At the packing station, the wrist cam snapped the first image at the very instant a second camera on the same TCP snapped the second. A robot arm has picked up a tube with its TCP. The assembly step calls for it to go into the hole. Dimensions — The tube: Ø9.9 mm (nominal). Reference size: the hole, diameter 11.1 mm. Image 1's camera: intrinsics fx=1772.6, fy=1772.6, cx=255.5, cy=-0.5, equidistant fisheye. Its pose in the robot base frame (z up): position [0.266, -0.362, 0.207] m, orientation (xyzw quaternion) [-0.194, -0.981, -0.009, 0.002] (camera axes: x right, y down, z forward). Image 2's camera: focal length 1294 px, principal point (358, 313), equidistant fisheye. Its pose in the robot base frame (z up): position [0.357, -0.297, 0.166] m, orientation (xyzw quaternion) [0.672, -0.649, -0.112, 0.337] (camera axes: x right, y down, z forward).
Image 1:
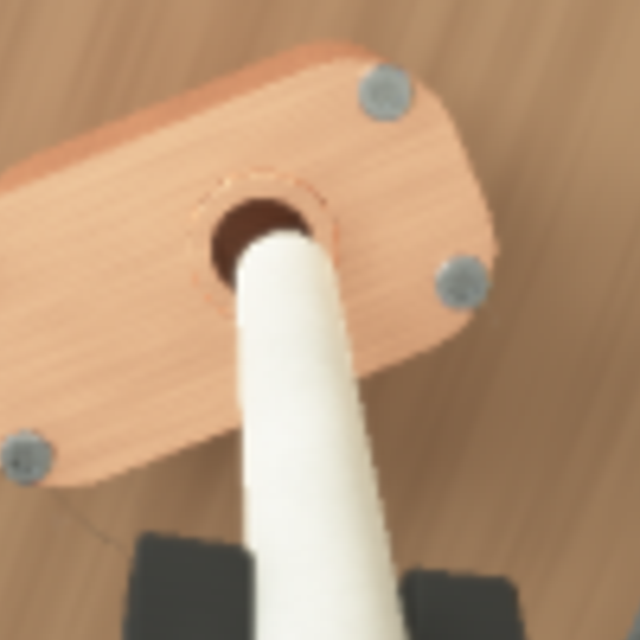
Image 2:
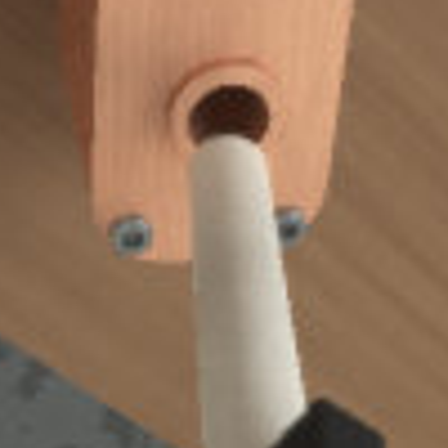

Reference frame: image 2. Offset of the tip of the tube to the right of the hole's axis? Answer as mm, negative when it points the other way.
-2.7
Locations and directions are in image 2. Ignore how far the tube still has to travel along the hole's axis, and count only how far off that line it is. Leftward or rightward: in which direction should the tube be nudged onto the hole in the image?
Rightward
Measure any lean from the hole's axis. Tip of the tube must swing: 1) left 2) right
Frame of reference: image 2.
1
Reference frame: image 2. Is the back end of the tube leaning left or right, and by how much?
Left, 7°
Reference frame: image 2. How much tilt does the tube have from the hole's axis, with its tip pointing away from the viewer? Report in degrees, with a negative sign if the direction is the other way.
6
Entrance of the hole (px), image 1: (262, 249)
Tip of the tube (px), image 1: (285, 279)
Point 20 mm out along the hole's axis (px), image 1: (265, 282)
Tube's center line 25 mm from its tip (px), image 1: (297, 375)
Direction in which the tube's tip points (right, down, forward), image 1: [-0.02, -0.18, 0.98]
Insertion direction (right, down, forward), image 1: [-0.01, -0.02, 1.00]
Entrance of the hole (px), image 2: (229, 121)
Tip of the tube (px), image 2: (226, 170)
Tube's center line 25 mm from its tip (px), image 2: (238, 278)
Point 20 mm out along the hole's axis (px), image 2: (263, 202)
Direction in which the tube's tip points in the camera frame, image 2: [-0.14, -0.56, 0.82]
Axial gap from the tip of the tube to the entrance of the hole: 10.0 mm
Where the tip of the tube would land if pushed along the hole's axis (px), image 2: (211, 131)
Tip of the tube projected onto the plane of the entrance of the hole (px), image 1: (283, 263)
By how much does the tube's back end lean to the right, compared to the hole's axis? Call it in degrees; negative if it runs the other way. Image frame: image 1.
1
